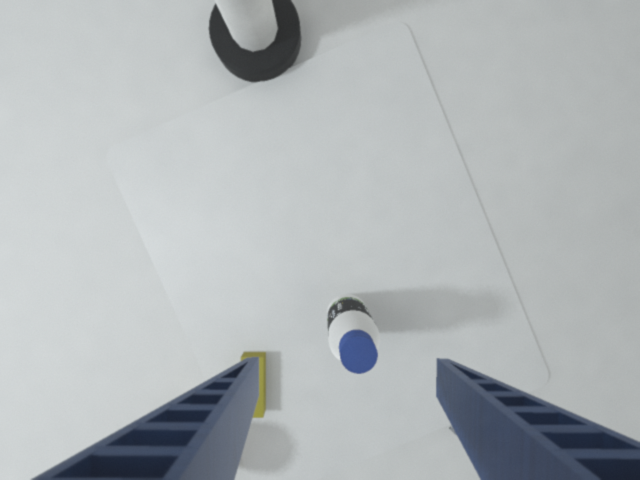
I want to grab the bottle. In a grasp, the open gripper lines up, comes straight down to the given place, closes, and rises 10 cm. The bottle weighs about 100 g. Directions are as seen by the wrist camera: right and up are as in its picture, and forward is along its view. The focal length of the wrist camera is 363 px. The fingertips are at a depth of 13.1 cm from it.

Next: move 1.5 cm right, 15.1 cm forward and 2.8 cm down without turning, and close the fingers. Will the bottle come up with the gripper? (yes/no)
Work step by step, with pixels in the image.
Open fingertips: [310, 338] and [392, 339]
Their height above the table: 10.4 cm
Way in: clear.
The fingers overlap it by 1.6 cm from their tips.
Width at the pads: 2.8 cm
Once gripped, the pads press on it head-on.
Weight: about 100 g
Center of mass: [351, 328], 0.8 cm horizontally from the middle of where it's gripped
The pads can hold that.
Answer: yes
